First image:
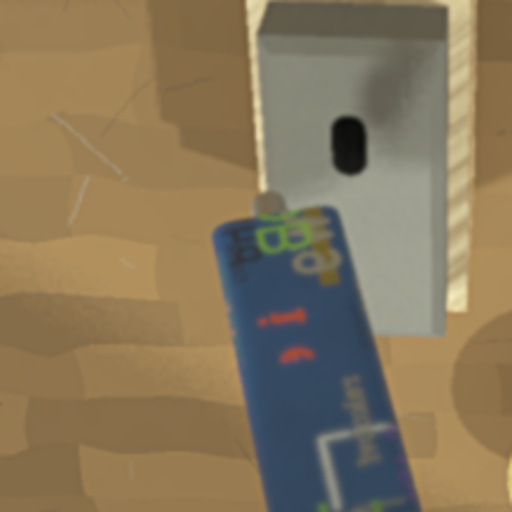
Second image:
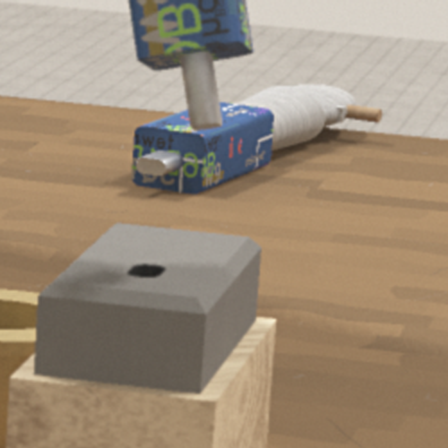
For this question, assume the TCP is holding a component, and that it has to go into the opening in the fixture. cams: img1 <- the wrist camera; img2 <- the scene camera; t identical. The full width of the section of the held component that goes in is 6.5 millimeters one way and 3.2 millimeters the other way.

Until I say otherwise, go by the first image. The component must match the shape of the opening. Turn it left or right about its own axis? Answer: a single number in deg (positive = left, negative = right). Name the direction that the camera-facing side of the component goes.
-4
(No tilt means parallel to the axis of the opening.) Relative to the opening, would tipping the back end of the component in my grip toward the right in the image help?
No
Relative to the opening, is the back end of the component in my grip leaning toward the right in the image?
Yes
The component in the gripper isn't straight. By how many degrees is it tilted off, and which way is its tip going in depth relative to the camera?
10°, tip toward the camera
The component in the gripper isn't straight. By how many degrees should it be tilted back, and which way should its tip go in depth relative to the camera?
10°, tip away from the camera
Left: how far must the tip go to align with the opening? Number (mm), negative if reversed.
-6.0
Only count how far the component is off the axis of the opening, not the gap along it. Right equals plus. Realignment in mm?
6.0 mm
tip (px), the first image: [270, 215]
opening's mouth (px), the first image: [349, 146]
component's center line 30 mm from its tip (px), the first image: [326, 451]
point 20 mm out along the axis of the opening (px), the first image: [330, 240]
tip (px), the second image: [206, 126]
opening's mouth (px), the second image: [146, 270]
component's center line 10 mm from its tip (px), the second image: [193, 38]
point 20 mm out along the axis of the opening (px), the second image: [158, 97]
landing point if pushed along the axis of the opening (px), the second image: [195, 278]
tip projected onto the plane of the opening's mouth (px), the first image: [291, 134]
